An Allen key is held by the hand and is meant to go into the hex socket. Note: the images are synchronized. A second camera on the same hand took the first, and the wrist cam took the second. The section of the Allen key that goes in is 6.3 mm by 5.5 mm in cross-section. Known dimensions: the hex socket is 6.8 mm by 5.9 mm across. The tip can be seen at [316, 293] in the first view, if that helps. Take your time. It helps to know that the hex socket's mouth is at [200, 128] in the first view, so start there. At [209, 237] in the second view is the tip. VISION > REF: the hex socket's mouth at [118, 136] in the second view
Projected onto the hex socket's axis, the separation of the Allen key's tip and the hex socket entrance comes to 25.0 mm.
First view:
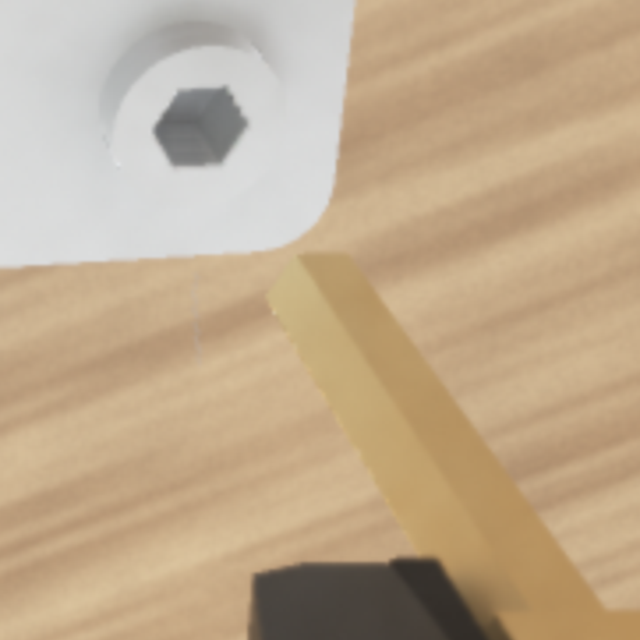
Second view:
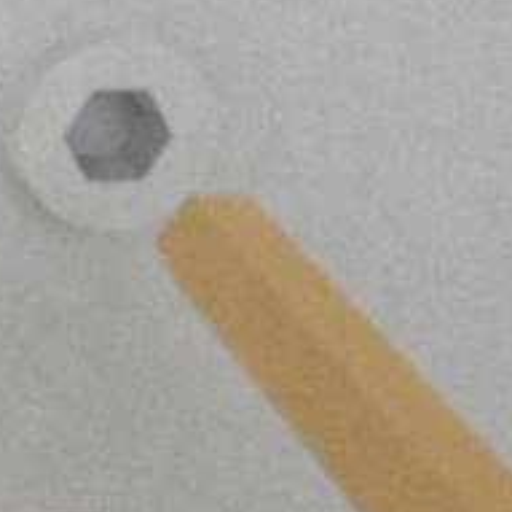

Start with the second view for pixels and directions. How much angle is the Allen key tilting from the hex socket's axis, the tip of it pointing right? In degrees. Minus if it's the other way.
-4

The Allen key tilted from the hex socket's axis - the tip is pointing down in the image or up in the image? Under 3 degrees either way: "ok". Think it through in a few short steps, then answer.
Tip at [209, 237]
30 mm back along its center line: [428, 488]
If it were straight, that would be at [392, 414]
The difference has a component of 75.6 px down in the image
At about 21.81 px/mm, that's 75.6 / 21.81 = 3.5 mm
Its back end leans asin(3.5 / 30) = 7° that way, so its tip points up in the image
Answer: up

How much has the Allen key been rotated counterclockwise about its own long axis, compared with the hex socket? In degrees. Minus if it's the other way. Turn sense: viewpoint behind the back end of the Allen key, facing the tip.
-1
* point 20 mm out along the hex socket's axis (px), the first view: [279, 256]
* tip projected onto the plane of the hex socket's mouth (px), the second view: [104, 136]
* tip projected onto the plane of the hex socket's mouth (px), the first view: [212, 128]

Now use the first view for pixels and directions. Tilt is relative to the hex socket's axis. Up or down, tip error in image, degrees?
Down 7°

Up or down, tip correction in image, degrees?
Up 7°
